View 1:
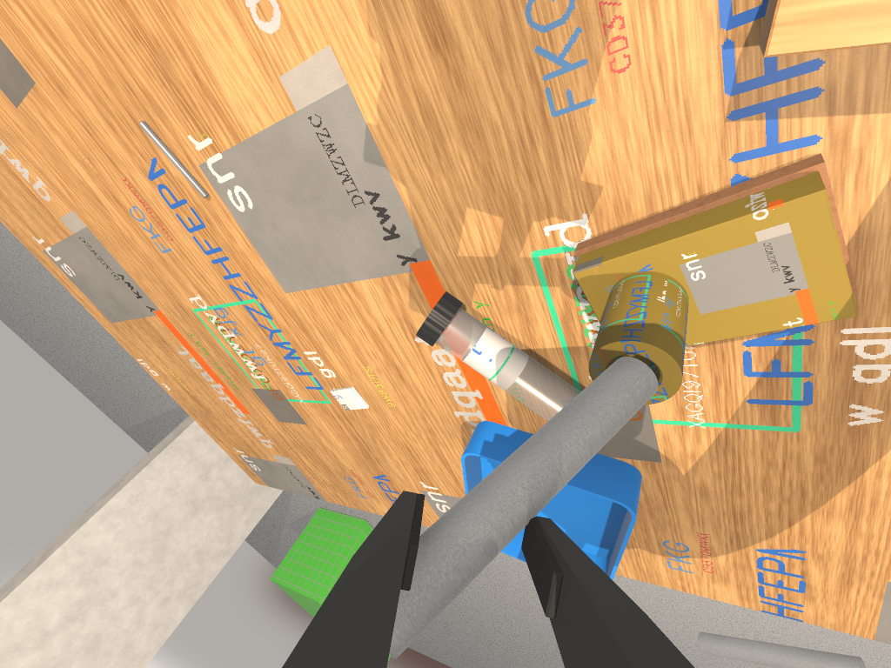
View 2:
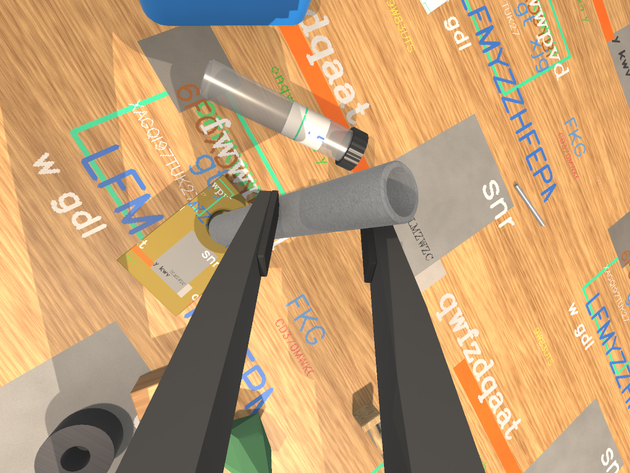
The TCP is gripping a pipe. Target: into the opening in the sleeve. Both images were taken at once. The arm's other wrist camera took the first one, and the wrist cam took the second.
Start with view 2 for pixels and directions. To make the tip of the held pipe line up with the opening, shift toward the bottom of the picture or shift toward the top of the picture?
up

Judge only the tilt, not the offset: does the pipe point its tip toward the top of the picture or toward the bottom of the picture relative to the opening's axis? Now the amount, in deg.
down, 5°
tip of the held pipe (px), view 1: [635, 377]
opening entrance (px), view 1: [633, 374]
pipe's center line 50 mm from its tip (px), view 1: [534, 473]
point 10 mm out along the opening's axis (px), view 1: [629, 395]
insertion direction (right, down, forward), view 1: [0.42, -0.62, 0.66]
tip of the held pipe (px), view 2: [224, 229]
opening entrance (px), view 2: [224, 225]
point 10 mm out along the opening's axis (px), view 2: [224, 224]
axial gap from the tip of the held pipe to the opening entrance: 3.3 mm
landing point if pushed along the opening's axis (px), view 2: [224, 229]
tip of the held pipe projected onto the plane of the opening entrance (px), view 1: [636, 370]

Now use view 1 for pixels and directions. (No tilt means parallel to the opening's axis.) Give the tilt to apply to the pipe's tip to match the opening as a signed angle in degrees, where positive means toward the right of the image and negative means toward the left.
-24°

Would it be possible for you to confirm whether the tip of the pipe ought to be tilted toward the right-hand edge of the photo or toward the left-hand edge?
It ought to be tilted toward the left-hand edge.
